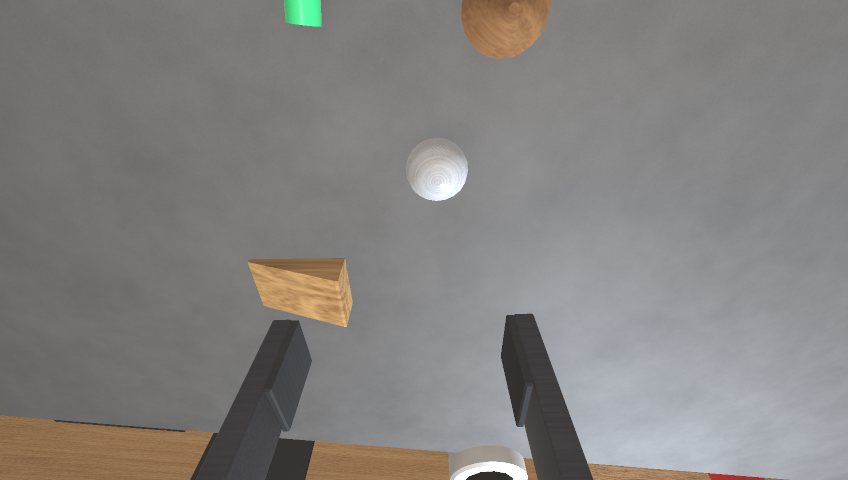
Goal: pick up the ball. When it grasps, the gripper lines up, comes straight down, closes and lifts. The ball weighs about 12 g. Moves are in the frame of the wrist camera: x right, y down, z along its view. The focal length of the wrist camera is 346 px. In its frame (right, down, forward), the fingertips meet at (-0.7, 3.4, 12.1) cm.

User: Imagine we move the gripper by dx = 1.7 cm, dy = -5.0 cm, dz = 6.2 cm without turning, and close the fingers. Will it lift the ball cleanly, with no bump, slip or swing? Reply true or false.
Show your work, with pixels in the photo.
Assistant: Open fingertips: (377, 212) and (507, 208)
Their height above the table: 3.7 cm
Way in: clear.
Between the pads: nothing. They close 0.4 cm short of it.
Answer: false
